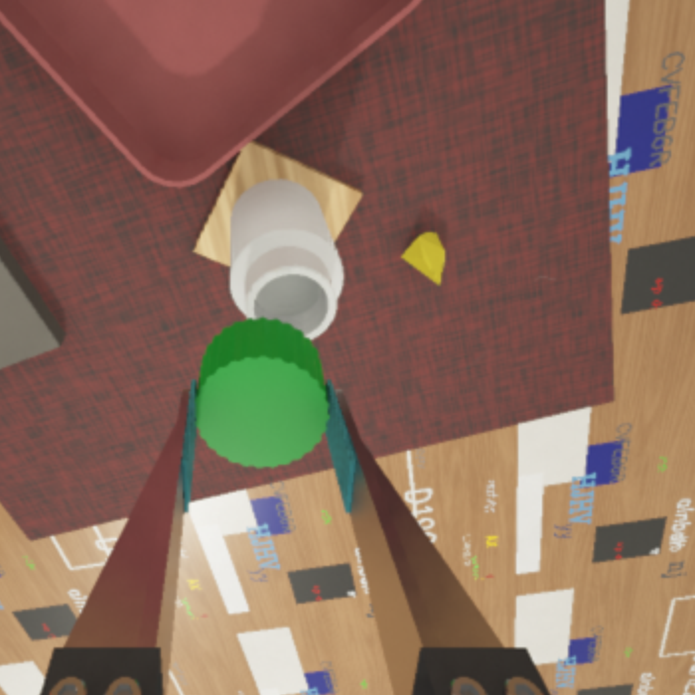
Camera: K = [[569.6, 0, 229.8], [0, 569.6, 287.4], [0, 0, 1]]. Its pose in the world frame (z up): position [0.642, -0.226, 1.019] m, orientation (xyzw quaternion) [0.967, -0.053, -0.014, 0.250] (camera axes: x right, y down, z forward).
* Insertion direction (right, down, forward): [0.00, -0.48, 0.88]
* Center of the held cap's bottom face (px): [261, 370]
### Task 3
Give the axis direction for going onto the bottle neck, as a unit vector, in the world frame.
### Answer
[0.00, 0.00, -1.00]
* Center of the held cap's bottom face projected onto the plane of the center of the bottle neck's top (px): [257, 324]
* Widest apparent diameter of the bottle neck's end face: 88 px
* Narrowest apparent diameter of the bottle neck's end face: 75 px
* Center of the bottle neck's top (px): [291, 307]
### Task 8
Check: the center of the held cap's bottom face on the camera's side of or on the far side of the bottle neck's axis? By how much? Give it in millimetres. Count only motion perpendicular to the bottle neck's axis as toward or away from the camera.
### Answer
Far side, 5.8 mm
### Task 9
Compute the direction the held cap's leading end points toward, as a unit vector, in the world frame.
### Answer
[0.04, -0.09, -1.00]
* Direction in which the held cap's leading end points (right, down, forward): [0.05, -0.41, 0.91]
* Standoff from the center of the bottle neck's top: 29.0 mm
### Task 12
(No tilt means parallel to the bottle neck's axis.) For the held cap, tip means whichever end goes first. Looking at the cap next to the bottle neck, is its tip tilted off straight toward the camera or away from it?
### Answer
Its tip is tilted off away from the camera.
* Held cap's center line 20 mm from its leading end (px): [261, 405]
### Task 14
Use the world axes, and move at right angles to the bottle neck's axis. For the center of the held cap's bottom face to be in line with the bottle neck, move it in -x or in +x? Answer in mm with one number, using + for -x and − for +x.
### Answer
-13.2
